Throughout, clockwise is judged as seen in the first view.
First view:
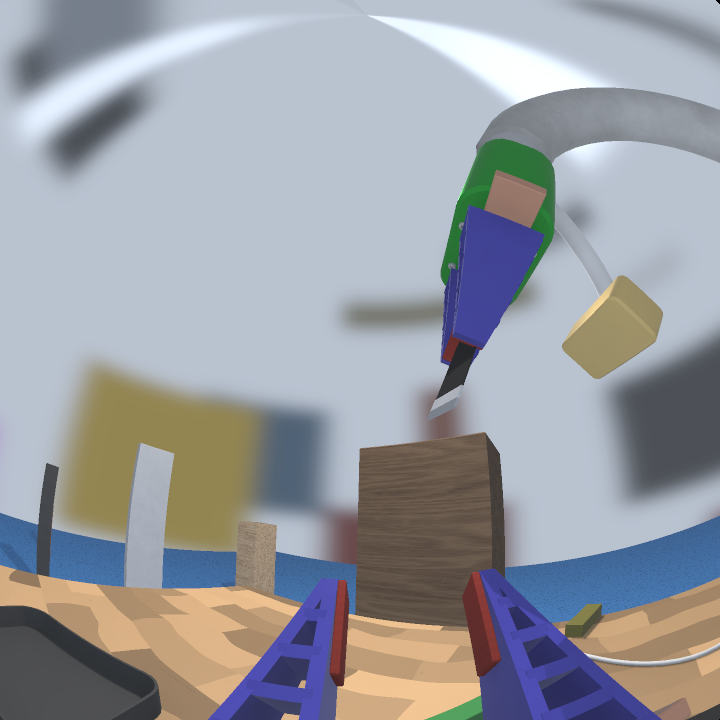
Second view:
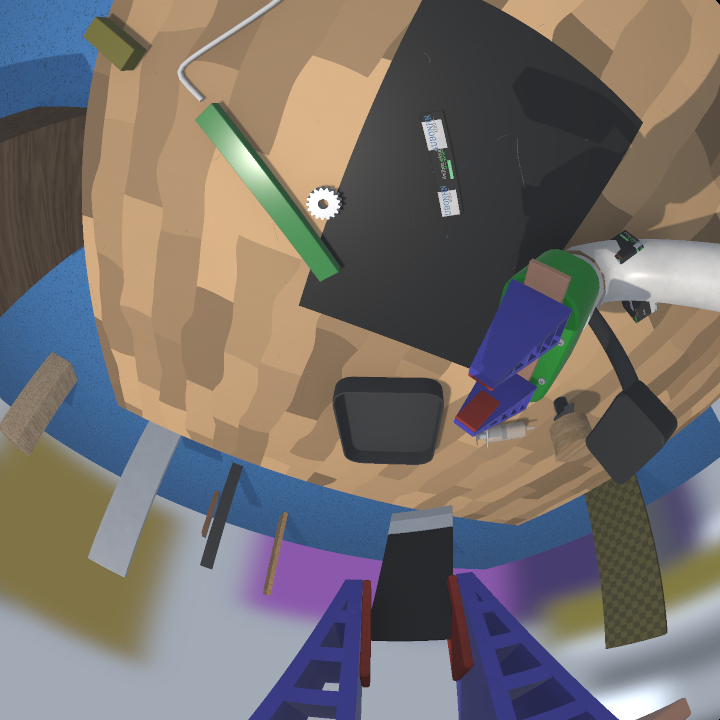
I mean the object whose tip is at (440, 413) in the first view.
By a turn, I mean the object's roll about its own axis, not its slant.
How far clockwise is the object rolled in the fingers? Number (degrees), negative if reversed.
17.0
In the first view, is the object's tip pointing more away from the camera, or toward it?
toward
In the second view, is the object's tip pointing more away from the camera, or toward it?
away
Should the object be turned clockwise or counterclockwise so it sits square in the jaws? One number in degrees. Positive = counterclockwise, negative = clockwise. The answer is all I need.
17.0
